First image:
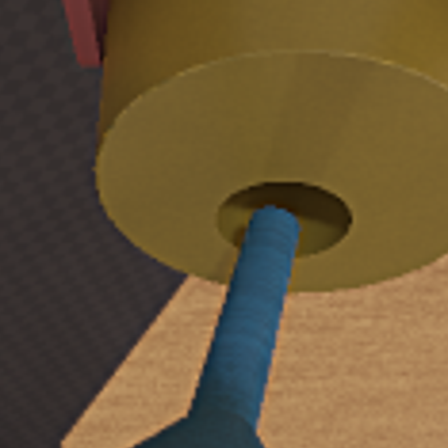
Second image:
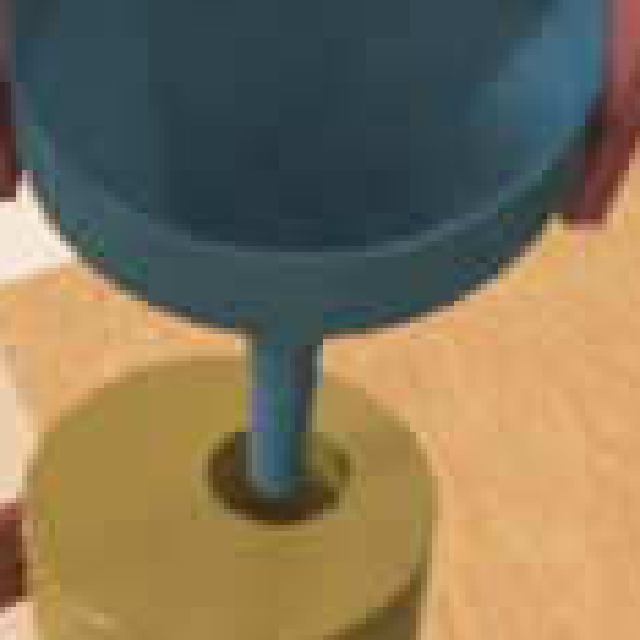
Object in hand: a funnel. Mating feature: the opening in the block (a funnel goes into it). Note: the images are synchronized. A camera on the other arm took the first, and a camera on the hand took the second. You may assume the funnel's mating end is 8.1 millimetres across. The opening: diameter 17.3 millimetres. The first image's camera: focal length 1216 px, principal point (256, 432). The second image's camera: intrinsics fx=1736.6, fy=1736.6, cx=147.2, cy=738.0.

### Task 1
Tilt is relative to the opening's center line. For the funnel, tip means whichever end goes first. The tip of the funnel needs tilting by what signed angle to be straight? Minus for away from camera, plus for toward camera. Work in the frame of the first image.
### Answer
+11°
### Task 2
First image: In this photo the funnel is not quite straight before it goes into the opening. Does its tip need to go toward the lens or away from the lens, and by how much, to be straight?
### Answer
Toward the lens, 11°
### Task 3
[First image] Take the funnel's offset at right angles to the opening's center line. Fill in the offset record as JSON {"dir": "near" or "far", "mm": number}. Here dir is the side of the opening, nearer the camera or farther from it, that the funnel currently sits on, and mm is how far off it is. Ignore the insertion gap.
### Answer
{"dir": "near", "mm": 1.3}
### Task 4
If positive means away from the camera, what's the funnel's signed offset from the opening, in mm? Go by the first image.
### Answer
-1.3 mm
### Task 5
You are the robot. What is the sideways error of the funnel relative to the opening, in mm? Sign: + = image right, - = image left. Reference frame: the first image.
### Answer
-1.1 mm
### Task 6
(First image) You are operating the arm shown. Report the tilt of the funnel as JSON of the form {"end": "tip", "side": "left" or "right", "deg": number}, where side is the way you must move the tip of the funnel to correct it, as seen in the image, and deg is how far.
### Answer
{"end": "tip", "side": "left", "deg": 10}
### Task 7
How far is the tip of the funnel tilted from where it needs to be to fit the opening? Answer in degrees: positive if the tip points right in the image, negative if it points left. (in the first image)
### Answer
+10°
